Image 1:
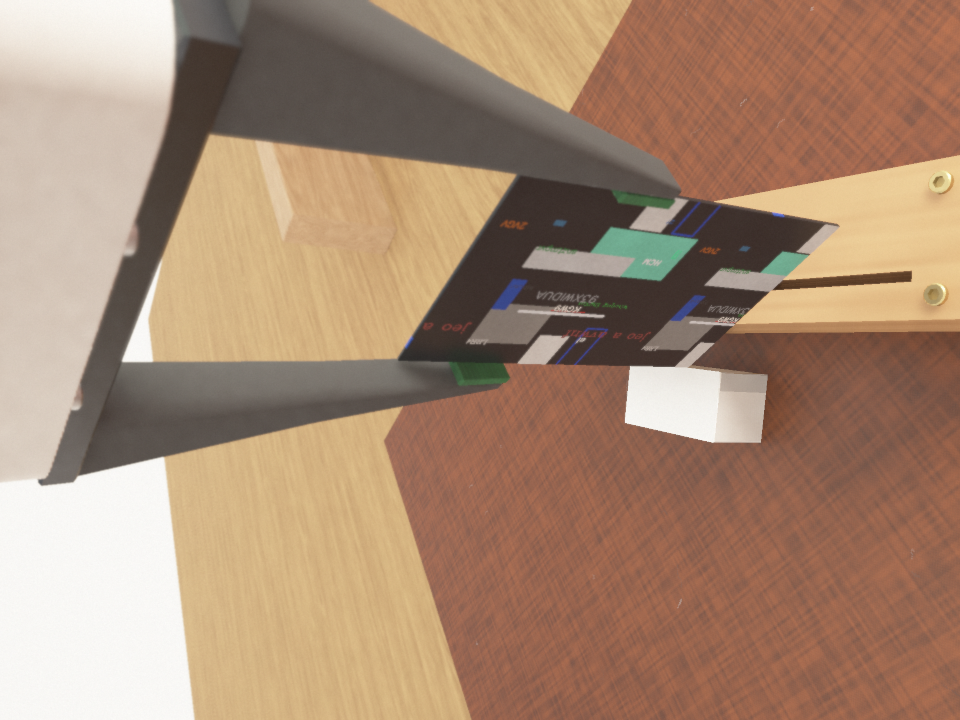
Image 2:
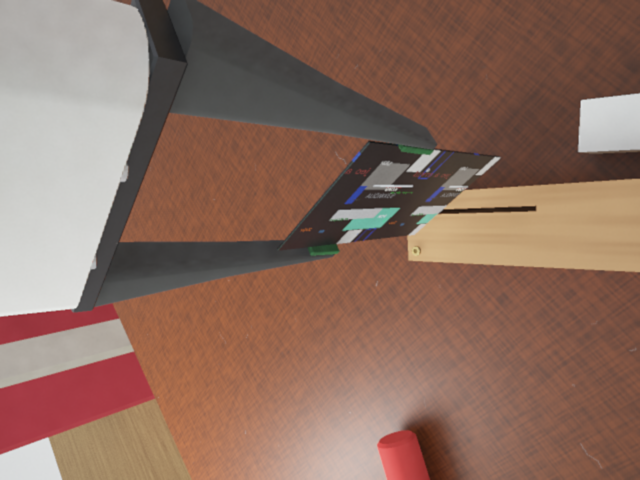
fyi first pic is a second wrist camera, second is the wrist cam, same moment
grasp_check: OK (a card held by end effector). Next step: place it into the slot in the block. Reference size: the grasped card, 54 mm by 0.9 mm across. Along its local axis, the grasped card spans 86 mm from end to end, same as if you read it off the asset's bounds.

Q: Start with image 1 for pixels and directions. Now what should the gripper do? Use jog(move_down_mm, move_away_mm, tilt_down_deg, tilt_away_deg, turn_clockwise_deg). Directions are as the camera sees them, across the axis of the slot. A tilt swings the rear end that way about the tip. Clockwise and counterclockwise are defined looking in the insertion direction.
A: jog(-6.3, 2.0, -1, 1, 37)
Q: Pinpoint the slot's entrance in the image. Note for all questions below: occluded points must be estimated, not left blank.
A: (806, 283)
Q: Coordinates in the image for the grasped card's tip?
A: (756, 302)
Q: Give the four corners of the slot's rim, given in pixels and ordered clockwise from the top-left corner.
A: (723, 284), (912, 270), (911, 281), (722, 293)
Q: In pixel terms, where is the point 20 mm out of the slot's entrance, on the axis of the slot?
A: (753, 275)
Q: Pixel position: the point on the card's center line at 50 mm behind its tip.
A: (599, 288)
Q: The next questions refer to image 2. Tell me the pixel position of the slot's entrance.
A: (476, 210)
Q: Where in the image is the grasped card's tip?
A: (453, 198)
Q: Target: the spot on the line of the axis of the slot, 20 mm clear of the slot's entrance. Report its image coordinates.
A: (455, 213)
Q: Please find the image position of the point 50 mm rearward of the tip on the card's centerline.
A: (386, 200)
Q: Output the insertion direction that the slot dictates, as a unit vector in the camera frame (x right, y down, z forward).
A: [0.69, -0.10, 0.72]
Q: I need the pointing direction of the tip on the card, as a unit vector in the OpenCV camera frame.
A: [0.70, -0.08, 0.71]
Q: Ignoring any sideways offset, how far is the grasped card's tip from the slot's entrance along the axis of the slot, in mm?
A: 20 mm
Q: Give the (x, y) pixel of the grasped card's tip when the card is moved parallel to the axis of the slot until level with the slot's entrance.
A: (473, 197)
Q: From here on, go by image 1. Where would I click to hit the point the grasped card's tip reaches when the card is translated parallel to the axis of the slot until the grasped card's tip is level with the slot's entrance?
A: (808, 308)
